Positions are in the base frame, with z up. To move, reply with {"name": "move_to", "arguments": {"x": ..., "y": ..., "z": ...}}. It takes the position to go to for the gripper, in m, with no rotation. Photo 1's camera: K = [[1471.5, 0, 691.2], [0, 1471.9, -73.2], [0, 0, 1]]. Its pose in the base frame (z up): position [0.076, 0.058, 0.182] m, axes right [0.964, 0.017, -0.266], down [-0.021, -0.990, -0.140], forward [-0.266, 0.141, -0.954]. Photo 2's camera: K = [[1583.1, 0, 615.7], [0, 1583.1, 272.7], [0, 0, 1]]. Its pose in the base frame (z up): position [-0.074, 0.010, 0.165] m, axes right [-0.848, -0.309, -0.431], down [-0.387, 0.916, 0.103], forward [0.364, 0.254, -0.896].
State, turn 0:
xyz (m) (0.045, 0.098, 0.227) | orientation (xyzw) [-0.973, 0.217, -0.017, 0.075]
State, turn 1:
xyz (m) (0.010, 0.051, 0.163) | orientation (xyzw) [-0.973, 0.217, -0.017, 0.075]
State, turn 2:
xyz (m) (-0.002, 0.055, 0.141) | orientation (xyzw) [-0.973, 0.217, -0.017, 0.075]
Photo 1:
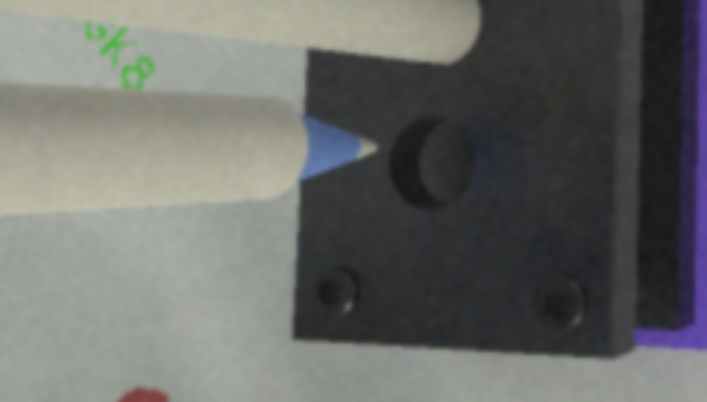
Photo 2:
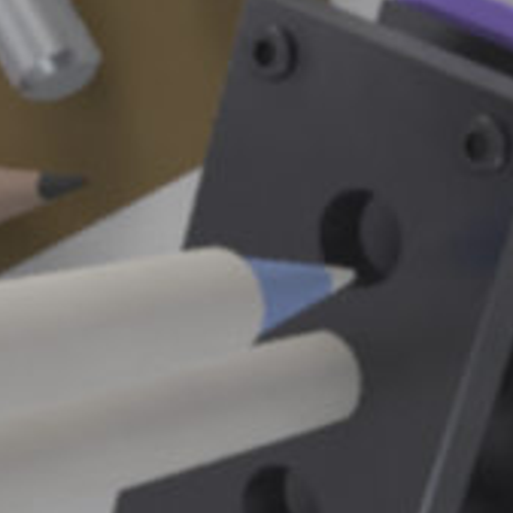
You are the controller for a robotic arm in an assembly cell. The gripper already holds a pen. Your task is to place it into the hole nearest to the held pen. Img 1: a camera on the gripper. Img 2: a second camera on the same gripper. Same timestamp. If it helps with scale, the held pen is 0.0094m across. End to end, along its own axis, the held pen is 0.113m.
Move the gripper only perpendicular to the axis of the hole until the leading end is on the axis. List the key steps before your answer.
Now at (-0.002, 0.055, 0.141)
Move by (0.004, -0.002, 0.000)
x: -0.002 + 0.004 = 0.002
y: 0.055 - 0.002 = 0.053
z: 0.141 + 0.000 = 0.141
Answer: {"name": "move_to", "arguments": {"x": 0.002, "y": 0.053, "z": 0.141}}

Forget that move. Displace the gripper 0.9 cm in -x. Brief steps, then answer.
Now at (-0.002, 0.055, 0.141)
Move by (-0.009, 0.000, 0.000)
x: -0.002 - 0.009 = -0.011
y: 0.055 + 0.000 = 0.055
z: 0.141 + 0.000 = 0.141
Answer: {"name": "move_to", "arguments": {"x": -0.011, "y": 0.055, "z": 0.141}}

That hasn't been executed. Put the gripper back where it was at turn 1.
{"name": "move_to", "arguments": {"x": 0.010, "y": 0.051, "z": 0.163}}
